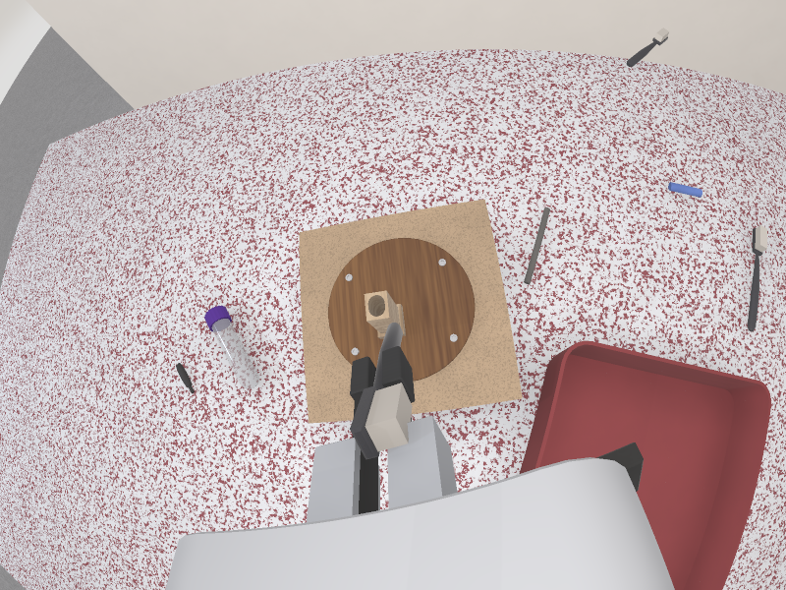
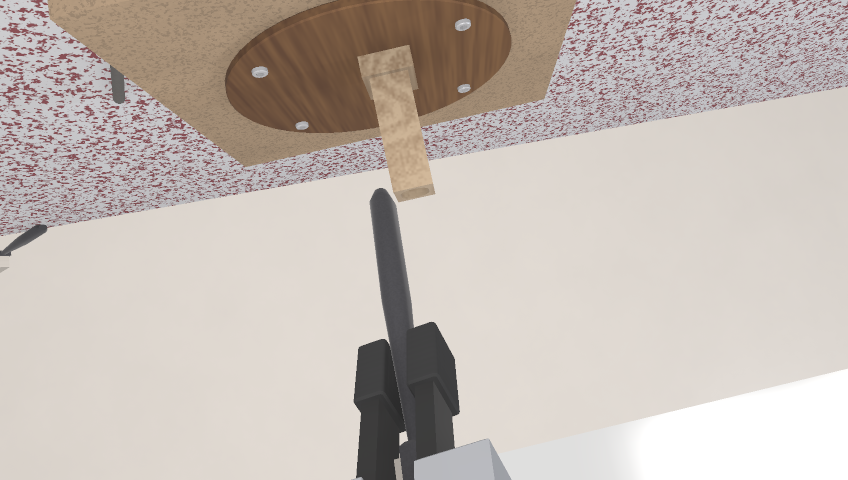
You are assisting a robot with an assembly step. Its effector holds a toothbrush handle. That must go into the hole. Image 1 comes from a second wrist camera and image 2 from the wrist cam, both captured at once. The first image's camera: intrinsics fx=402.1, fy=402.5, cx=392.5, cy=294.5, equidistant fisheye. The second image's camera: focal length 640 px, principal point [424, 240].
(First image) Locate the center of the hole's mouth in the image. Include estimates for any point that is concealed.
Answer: [376, 305]

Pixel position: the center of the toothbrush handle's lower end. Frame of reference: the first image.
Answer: [395, 328]

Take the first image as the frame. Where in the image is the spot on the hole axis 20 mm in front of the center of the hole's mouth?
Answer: [367, 295]

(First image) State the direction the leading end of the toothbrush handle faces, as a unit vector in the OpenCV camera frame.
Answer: [0.09, -0.24, 0.97]

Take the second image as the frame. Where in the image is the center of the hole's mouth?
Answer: [415, 193]

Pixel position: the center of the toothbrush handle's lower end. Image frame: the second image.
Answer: [381, 194]

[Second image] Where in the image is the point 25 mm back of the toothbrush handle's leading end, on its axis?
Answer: [391, 264]

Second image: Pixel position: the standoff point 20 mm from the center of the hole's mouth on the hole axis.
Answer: [428, 257]

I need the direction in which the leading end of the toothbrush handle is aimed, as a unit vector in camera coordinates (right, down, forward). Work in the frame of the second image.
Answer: [-0.14, -0.76, 0.63]

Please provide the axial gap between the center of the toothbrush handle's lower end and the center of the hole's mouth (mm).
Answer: 1.4

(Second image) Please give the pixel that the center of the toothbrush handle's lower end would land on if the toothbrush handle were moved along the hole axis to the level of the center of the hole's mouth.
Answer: [380, 189]

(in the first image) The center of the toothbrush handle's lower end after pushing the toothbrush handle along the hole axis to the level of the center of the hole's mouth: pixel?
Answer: [396, 329]

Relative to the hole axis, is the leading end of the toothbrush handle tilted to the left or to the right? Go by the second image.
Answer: Right

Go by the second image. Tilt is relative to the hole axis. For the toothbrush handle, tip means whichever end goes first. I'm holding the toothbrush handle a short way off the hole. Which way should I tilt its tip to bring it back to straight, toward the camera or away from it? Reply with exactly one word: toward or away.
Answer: toward

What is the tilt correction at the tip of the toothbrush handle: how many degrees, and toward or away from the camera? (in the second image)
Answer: 30° toward the camera

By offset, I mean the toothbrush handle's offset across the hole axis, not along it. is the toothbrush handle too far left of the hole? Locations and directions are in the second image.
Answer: yes

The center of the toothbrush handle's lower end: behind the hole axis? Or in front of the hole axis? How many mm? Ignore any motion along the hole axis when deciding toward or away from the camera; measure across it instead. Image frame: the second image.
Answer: 13.0 mm in front

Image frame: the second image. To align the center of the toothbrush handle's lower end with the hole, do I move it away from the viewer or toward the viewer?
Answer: Away

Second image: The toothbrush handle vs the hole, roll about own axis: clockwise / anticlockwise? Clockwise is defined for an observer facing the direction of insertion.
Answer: Anticlockwise
